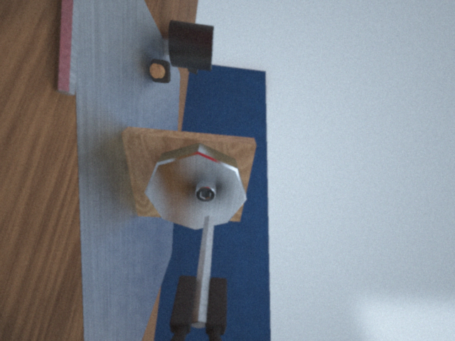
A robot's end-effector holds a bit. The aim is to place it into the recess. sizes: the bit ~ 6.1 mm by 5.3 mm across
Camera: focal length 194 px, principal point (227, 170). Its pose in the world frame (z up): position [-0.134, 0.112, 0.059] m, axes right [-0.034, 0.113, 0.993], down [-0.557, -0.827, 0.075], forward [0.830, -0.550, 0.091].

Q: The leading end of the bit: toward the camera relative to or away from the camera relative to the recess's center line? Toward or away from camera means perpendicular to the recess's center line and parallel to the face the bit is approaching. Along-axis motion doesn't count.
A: Toward

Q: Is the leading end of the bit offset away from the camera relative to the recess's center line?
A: No

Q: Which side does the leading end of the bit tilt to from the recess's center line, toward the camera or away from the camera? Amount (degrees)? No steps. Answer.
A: Away, 0.1°

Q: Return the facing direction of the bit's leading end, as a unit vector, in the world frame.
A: [1.00, 0.00, 0.04]

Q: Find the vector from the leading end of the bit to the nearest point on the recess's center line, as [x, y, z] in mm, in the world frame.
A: [0.0, -1.4, -3.5]

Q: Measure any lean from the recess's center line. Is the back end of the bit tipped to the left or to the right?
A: left

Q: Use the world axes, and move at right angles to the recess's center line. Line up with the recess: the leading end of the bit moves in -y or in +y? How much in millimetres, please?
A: -y, 1 mm

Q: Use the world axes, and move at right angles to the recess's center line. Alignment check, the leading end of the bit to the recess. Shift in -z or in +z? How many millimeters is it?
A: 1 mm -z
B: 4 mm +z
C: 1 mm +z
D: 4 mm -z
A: D

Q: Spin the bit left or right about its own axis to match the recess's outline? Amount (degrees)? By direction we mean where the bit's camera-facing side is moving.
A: Can't tell exactly from this view: somewhere between 23.0° left and 11.0° right. A closer look or another angle would help.

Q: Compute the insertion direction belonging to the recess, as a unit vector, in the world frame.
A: [1.00, 0.00, 0.00]

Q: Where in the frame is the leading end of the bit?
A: (209, 218)

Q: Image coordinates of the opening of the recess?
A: (205, 194)

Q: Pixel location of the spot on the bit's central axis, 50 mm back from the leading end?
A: (198, 324)

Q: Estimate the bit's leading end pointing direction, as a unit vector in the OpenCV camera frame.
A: [0.00, -0.55, 0.83]

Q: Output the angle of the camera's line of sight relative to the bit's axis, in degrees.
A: 47.6°

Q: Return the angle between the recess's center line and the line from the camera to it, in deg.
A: 41.1°

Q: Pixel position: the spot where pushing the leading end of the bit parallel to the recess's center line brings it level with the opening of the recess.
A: (210, 193)
